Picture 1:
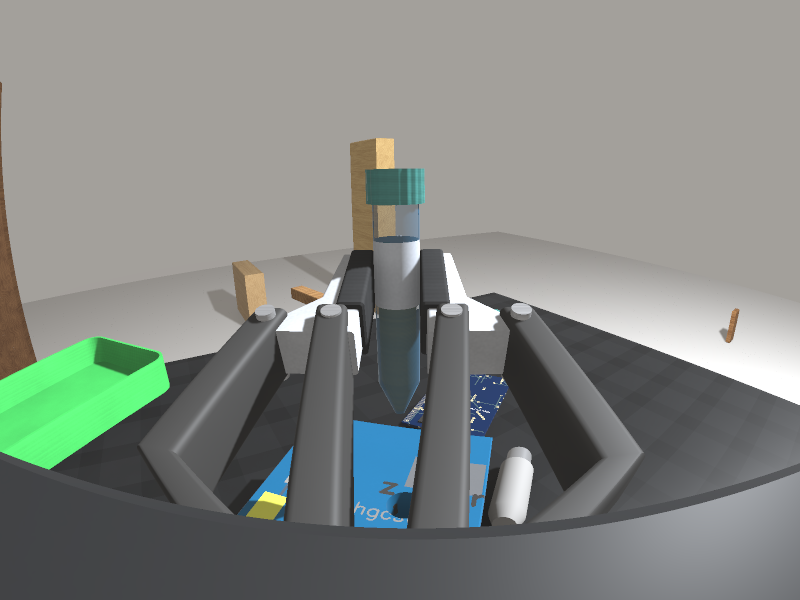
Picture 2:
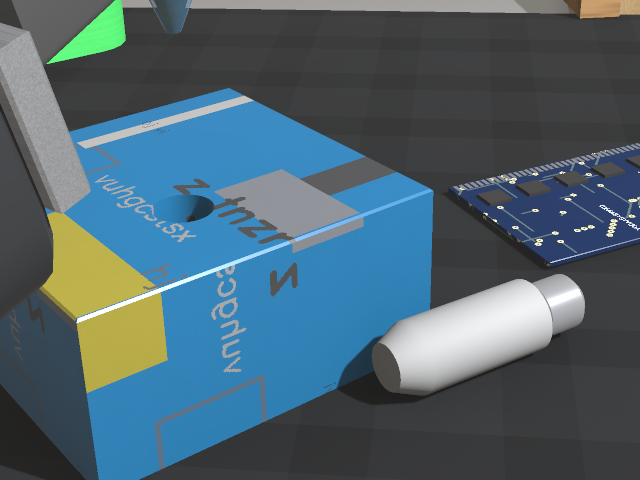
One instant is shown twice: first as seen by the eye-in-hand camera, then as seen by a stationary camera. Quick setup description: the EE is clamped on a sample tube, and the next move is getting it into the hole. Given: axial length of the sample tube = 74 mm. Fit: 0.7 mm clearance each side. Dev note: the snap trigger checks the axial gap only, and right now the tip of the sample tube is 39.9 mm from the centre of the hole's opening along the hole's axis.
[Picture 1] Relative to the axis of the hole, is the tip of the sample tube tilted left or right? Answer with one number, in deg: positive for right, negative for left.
0

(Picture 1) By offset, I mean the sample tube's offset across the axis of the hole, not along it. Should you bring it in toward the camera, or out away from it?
In toward the camera

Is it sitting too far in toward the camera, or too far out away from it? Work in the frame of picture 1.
Too far out away from it

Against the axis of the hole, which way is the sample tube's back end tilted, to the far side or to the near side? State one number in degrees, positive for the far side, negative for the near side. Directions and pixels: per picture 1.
0

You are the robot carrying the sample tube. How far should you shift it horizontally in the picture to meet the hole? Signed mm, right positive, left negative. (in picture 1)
+1.2 mm

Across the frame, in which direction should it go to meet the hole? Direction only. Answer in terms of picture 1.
right
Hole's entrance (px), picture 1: [405, 504]
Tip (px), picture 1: [399, 411]
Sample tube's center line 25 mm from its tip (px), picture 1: [398, 339]
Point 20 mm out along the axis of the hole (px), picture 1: [404, 464]
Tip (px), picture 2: [173, 31]
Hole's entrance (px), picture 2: [182, 208]
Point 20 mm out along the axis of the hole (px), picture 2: [175, 125]
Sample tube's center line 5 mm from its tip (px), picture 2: [171, 8]
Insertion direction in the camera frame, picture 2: [0.02, 0.88, 0.47]
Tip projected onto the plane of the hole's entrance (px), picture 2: [187, 202]
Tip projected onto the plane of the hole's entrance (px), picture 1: [401, 499]

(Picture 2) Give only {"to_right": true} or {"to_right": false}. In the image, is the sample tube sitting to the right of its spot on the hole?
{"to_right": true}
